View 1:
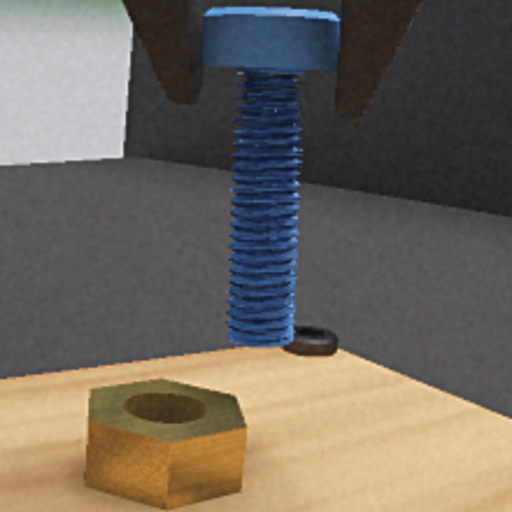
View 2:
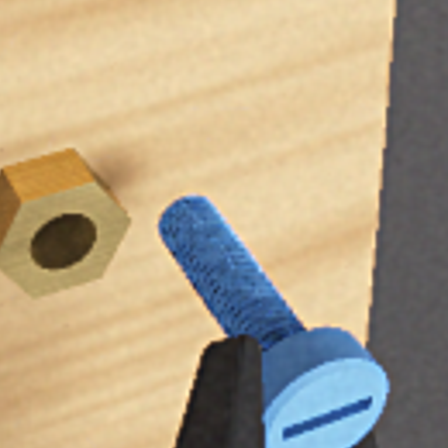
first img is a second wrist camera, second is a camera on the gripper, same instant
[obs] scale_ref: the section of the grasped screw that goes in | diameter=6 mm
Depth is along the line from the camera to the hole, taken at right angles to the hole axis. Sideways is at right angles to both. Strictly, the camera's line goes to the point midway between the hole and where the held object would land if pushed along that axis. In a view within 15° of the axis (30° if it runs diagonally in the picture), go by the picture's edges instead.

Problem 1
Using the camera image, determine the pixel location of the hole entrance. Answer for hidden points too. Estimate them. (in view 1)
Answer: (165, 407)

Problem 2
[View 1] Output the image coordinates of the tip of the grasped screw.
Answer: (259, 339)

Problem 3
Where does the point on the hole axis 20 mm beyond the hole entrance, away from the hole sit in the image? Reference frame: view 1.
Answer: (184, 154)

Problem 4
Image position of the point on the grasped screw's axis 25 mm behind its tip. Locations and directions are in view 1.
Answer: (271, 45)

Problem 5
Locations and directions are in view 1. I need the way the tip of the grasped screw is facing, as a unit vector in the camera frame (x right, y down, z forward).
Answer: [-0.03, 0.98, 0.21]

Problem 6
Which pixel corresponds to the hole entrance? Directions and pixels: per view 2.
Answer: (63, 242)

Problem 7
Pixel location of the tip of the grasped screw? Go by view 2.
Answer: (185, 218)

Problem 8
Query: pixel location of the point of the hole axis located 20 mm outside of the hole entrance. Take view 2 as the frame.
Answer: (154, 385)

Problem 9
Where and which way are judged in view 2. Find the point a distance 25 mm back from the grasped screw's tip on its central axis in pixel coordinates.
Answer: (311, 395)

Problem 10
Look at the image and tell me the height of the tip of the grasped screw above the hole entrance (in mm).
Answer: 4.0 mm

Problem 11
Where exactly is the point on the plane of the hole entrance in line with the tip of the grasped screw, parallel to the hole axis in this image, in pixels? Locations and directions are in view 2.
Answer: (167, 194)

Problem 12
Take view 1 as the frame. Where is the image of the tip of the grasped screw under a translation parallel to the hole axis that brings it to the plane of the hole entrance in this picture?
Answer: (255, 382)

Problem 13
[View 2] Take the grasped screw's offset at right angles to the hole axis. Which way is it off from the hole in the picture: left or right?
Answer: Right

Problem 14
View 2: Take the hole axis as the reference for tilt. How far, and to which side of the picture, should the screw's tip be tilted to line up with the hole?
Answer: 2° to the left

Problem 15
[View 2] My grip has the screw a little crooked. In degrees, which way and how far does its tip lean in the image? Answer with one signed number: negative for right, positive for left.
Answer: -2°

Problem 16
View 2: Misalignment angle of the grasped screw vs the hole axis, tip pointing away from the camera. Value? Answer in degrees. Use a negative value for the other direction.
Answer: 3

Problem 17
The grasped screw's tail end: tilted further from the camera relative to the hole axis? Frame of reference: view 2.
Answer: no

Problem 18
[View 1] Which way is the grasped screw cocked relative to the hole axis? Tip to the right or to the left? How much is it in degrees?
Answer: right, 3°

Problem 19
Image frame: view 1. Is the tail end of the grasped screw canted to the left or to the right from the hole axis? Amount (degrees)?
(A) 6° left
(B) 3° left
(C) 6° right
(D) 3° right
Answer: B
